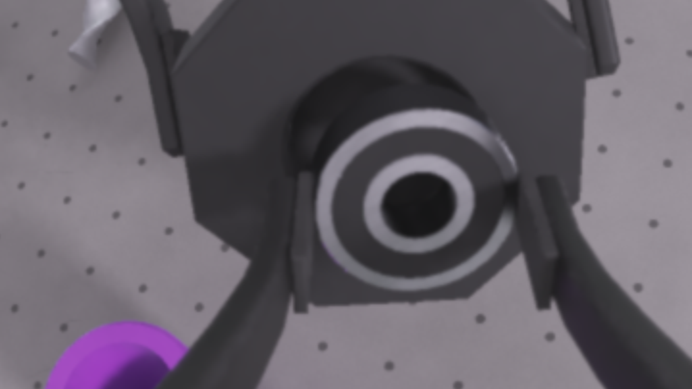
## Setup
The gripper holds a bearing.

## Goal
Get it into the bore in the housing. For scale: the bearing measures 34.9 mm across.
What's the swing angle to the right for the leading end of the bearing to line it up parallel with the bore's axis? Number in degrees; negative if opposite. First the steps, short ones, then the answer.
Leading end at (408, 174)
10 mm back along its center line: (418, 202)
If it were straight, that would be at (411, 203)
The difference has a component of 6.6 px to the right
At about 5.95 px/mm, that's 6.6 / 5.95 = 1.1 mm
Its back end leans asin(1.1 / 10) = 6° that way, so its leading end points to the left
Answer: +6
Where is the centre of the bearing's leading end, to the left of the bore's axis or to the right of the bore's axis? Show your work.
Leading end at (408, 174), bore at (385, 151)
Gap along the axis ≈ 5.8 mm
Pushed straight in, it lands at (407, 158)
Its miss has a component of 21.3 px to the right
Scale that way ≈ 5.5 px/mm
Offset = 21.3 / 5.5 = 3.9 mm
Answer: right
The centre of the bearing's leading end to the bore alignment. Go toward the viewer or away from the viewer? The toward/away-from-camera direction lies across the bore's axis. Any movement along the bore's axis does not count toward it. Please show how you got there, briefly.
Leading end at (408, 174), bore at (385, 151)
Gap along the axis ≈ 5.8 mm
Pushed straight in, it lands at (407, 158)
Its miss has a component of 8.5 px away from the viewer
Scale that way ≈ 4.84 px/mm
Offset = 8.5 / 4.84 = 1.8 mm
Answer: toward
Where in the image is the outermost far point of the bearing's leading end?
(414, 255)
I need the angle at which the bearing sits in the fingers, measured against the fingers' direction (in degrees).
6
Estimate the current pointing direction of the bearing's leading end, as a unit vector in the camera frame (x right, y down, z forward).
[-0.10, -0.44, 0.89]
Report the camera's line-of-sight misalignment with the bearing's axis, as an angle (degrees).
30
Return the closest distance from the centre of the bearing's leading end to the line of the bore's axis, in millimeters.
4.3
